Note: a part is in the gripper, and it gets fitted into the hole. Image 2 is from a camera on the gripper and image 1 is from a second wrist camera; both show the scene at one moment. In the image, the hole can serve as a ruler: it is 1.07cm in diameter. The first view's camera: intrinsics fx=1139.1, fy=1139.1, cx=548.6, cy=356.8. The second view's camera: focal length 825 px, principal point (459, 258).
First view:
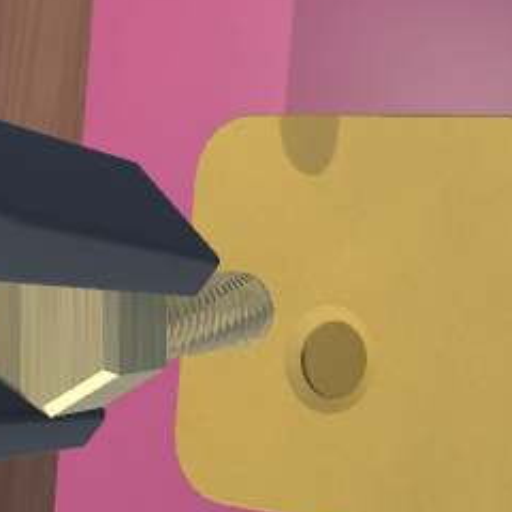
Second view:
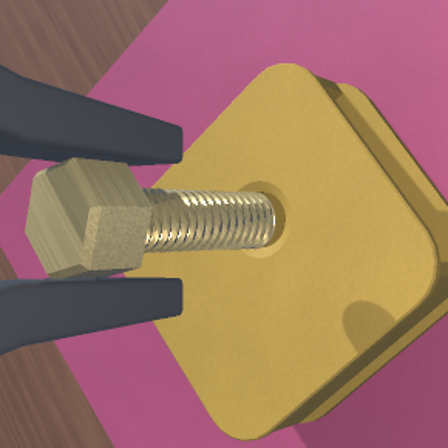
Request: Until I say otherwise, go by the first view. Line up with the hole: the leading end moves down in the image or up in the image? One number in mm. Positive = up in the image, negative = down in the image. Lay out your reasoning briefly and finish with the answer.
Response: Leading end at (240, 309), hole at (328, 359)
Gap along the axis ≈ 11.7 mm
Pushed straight in, it lands at (296, 313)
Its miss has a component of 44.0 px up in the image
Scale that way ≈ 7.37 px/mm
Offset = 44.0 / 7.37 = 6.0 mm
So: -6.0
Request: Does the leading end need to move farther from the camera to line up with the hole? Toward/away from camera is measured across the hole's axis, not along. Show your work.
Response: The first view: leading end at (240, 309), hole at (328, 359)
The second view: leading end at (257, 220), hole at (258, 219)
Let g be the gap along the axis, d the offset away from the first view's camera, and s the offset downward in the first view
s ≈ -6.0 mm
In the first view it looks 11.1 mm out along the axis: 0.57 g + 0.82 d + 0.03 s = 11.1
In the second view it looks 0.3 mm out along the axis: 0.59 g - 0.57 d + 0.57 s = 0.3
Solving: g = 11.7 mm, d = 5.6 mm
So: No
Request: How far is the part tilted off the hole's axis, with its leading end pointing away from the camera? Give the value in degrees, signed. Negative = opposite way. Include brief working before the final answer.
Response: Leading end at (240, 309)
30 mm back along its center line: (87, 322)
If it were straight, that would be at (50, 295)
The difference has a component of 34.1 px closer to the camera
At about 7.22 px/mm, that's 34.1 / 7.22 = 4.7 mm
Its back end leans asin(4.7 / 30) = 9° that way, so its leading end points farther from the camera
So: 9
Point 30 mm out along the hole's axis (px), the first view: (170, 356)
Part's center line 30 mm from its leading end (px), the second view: (100, 220)
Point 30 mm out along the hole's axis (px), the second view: (143, 211)
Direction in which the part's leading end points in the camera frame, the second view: [0.54, -0.04, 0.84]
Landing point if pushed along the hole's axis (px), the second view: (295, 223)
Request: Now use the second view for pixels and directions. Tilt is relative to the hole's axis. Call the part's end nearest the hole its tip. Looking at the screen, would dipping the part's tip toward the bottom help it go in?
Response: Yes
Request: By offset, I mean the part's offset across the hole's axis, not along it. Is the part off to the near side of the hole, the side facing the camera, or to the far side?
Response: near
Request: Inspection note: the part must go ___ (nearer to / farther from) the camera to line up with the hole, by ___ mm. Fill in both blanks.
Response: Farther from, 8.2 mm
